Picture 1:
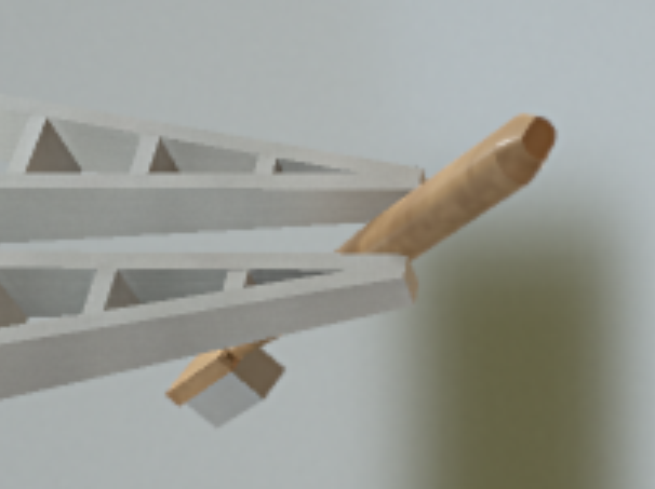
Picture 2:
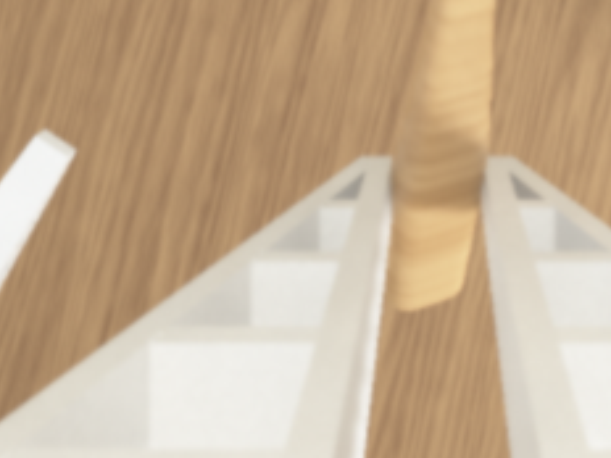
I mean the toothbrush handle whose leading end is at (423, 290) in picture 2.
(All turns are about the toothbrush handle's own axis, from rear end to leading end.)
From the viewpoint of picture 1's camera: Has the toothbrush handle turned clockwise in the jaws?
yes
